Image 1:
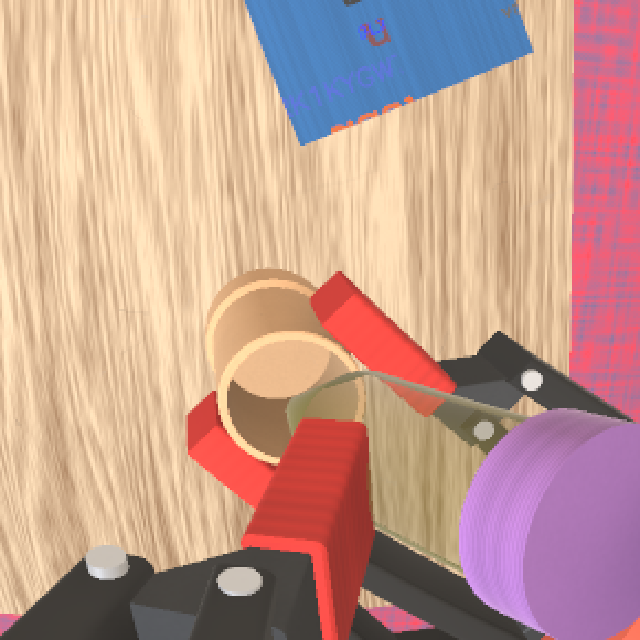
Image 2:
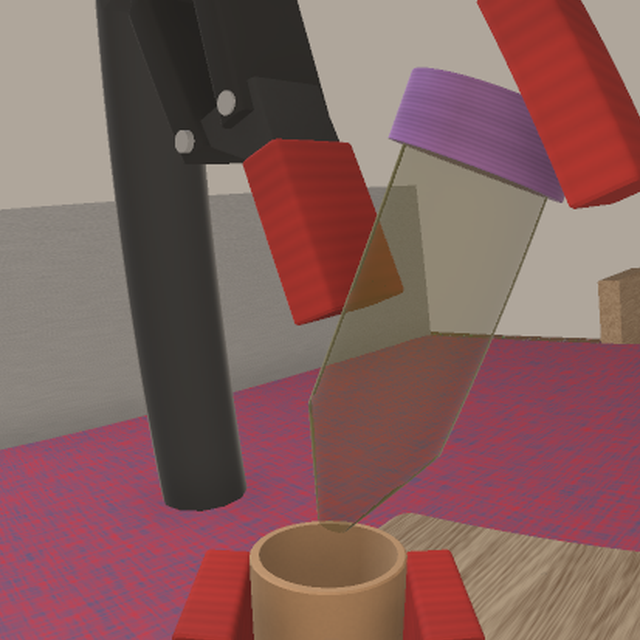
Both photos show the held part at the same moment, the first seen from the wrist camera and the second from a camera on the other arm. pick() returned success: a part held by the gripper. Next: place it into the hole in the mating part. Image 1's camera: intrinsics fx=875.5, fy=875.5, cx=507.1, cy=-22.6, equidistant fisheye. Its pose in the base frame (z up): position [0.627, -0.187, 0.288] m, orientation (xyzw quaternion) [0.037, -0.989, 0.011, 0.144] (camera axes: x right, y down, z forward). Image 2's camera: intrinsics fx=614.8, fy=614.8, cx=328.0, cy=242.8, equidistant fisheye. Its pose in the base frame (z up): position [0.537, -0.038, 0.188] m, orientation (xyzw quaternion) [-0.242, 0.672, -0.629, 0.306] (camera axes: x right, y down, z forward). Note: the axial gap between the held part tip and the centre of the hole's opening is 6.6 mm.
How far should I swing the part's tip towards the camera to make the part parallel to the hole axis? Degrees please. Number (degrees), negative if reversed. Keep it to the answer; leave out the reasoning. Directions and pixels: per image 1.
+1
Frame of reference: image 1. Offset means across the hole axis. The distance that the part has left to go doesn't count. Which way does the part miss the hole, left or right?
right
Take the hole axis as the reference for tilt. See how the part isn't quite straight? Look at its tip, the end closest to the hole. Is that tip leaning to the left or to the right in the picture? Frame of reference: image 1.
Left
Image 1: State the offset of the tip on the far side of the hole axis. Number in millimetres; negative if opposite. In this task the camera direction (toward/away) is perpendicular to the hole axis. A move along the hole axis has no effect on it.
-0.5
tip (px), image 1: (300, 410)
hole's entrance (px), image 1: (293, 401)
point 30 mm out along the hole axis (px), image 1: (314, 463)
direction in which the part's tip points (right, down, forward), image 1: [-0.65, 0.18, 0.74]
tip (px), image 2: (333, 522)
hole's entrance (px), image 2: (328, 552)
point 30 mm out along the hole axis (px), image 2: (328, 404)
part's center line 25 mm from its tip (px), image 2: (382, 410)
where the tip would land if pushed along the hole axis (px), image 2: (333, 552)
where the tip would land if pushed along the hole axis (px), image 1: (296, 397)
